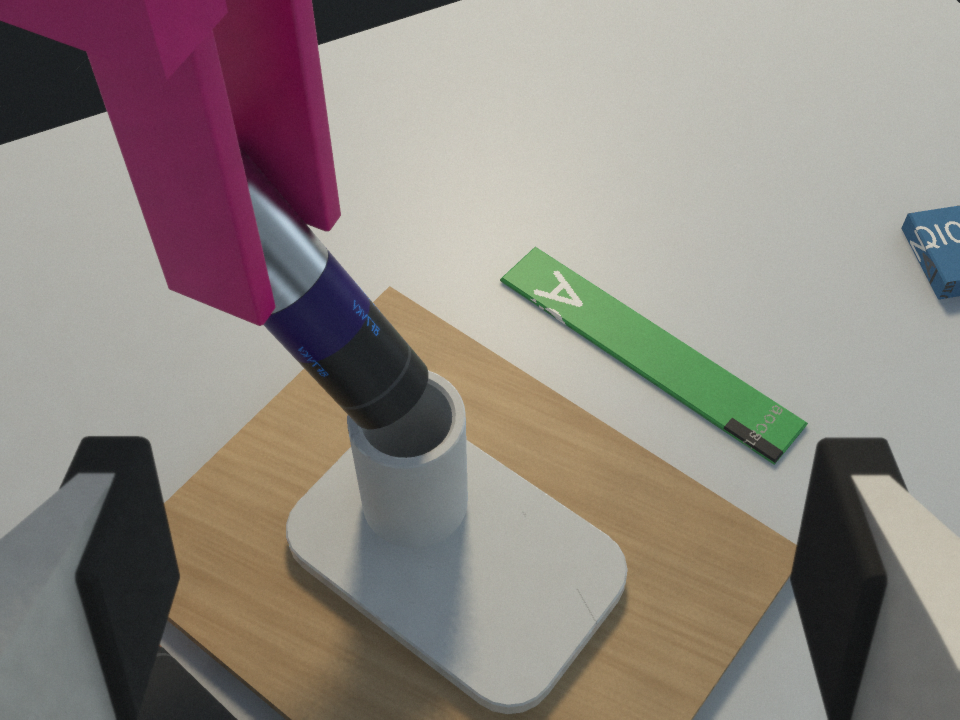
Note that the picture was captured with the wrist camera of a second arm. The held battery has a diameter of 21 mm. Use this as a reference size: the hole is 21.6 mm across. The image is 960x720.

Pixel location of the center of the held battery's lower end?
[391, 394]
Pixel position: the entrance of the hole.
[406, 415]
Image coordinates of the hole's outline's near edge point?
[410, 455]
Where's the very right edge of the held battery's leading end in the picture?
[429, 372]
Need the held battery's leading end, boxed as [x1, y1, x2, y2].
[354, 359, 429, 430]
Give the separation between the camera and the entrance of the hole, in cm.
27.9 cm
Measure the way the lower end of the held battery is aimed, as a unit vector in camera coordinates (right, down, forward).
[0.51, 0.64, 0.57]
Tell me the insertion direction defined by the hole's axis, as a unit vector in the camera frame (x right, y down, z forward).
[0.00, 0.56, 0.83]
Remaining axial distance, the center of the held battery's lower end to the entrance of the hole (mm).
6.5 mm
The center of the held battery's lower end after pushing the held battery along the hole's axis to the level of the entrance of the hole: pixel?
[393, 409]
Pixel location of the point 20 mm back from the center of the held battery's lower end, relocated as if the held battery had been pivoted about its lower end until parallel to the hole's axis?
[385, 344]
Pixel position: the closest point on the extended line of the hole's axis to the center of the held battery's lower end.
[404, 400]
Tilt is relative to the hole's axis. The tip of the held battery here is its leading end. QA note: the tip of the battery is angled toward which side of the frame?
Right
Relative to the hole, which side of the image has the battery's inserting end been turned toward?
Right
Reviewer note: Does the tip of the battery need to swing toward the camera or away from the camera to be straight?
The tip needs to swing 18.1° away from the camera.
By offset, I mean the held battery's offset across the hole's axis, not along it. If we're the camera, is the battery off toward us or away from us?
away from us
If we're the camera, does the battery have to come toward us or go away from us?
toward us
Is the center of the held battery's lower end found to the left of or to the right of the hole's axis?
left
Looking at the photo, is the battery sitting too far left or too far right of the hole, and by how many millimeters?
Too far left, 2.9 mm
